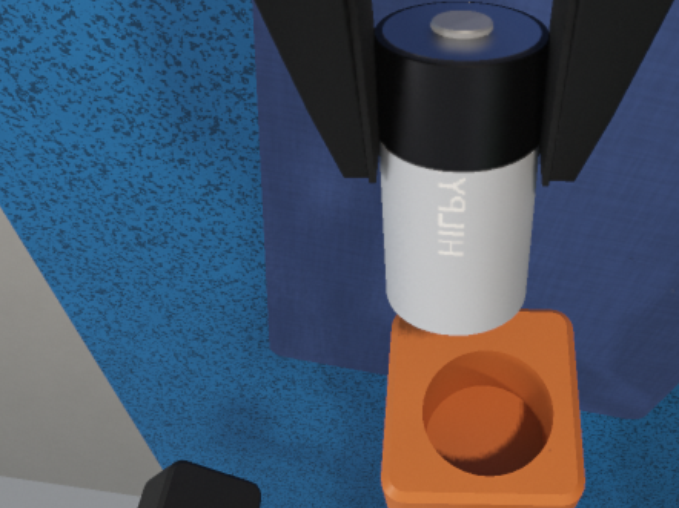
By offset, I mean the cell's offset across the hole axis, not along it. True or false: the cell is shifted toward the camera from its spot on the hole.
False
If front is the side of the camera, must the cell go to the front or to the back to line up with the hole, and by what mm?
To the front, 11 mm.
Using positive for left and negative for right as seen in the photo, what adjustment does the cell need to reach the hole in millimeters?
-8 mm
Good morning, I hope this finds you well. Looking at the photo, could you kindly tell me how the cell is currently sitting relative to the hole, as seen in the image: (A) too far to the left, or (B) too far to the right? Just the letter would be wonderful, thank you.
A
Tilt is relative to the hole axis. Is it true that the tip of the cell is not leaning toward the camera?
No
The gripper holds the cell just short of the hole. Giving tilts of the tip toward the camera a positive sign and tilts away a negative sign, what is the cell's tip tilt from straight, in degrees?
+20°
